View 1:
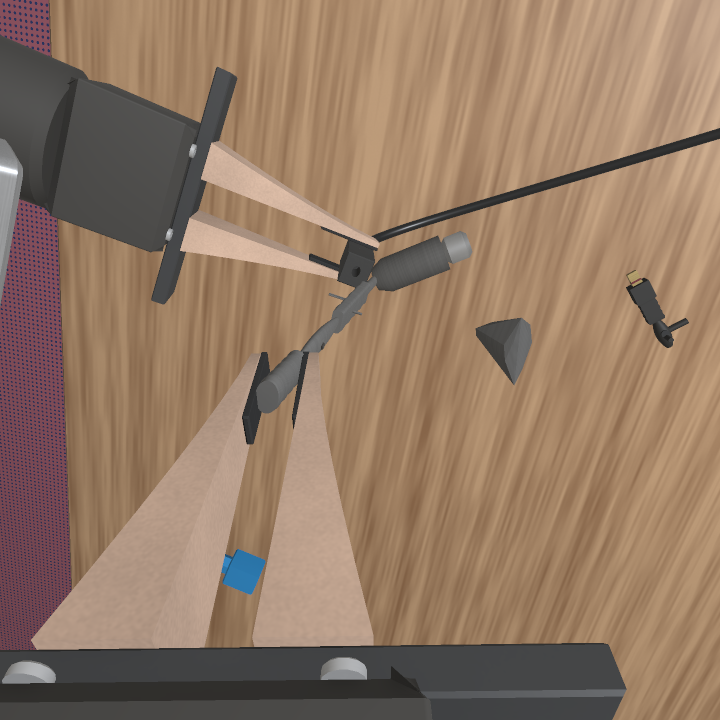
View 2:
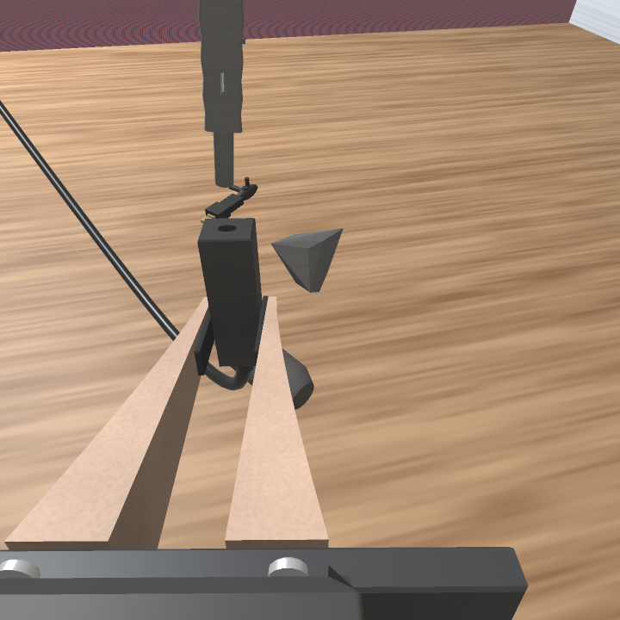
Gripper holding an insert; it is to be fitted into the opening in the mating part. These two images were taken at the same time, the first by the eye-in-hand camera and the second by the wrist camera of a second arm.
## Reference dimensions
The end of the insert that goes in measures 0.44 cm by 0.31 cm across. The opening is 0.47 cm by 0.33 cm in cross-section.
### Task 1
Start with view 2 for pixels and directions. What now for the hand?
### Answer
Swing the insert's rear end 5° left and 15° away from the camera, pivoting on its tip. Roll it 7° clockwise, as seen from its rear end. Shift the insert 0.7 mm left and 6.9 mm towards the camera. Then slide it straight in.

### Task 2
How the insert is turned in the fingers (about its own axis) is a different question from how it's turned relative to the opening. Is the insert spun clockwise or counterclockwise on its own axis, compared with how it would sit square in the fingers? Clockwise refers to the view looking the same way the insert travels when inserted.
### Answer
clockwise
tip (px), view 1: (373, 281)
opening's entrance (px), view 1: (356, 271)
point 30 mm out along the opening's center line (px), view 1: (355, 290)
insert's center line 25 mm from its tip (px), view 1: (355, 300)
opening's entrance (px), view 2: (227, 228)
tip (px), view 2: (224, 183)
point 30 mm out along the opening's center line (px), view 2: (210, 94)
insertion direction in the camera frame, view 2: [0.00, 0.79, 0.62]
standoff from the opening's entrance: 8.4 mm
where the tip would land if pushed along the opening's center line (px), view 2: (228, 215)
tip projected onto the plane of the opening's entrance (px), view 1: (372, 276)

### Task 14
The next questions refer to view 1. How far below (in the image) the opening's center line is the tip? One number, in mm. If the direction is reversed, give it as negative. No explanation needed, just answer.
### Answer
2.1

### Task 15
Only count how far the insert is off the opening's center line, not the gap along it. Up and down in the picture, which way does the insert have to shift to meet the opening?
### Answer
Up

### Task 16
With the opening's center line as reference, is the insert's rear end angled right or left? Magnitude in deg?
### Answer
15° left

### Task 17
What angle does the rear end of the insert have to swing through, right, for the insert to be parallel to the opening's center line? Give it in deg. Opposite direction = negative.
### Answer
15
